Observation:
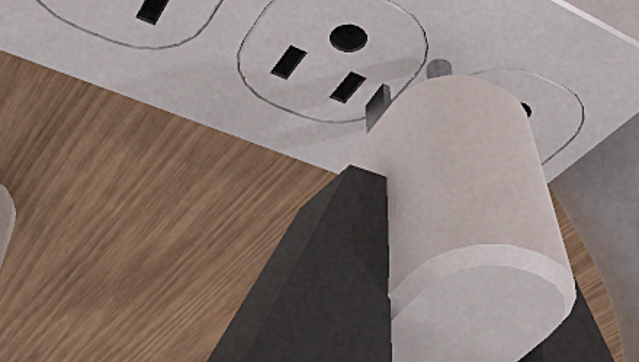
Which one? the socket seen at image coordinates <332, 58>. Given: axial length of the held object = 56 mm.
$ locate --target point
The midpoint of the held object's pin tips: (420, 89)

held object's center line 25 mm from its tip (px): (434, 183)
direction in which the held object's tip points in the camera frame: [-0.07, -0.67, 0.74]
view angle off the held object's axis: 39°
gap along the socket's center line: 3 mm
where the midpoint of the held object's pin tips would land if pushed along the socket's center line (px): (419, 76)
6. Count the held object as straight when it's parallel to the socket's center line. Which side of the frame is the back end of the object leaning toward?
Right
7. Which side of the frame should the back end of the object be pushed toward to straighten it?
Left
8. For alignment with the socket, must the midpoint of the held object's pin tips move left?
yes
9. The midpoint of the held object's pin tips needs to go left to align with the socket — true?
yes
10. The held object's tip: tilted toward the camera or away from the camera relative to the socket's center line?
away
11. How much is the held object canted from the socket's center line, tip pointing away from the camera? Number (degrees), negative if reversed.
+8
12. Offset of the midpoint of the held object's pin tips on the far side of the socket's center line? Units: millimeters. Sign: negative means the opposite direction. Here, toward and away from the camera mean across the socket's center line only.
+5
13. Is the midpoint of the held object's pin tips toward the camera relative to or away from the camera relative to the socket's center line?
away
